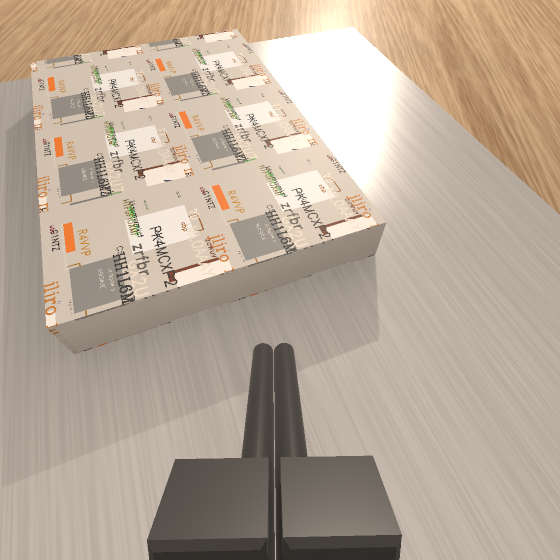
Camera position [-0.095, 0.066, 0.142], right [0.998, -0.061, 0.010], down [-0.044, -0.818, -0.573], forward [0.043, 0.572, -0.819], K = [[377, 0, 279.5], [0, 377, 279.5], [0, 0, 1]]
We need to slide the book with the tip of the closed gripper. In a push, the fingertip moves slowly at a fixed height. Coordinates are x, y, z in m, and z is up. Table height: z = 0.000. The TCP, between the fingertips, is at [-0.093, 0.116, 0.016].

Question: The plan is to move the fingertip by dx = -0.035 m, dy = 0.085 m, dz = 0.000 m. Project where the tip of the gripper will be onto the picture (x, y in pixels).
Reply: [190, 202]

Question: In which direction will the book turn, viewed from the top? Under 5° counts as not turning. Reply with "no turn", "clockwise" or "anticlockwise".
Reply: no turn
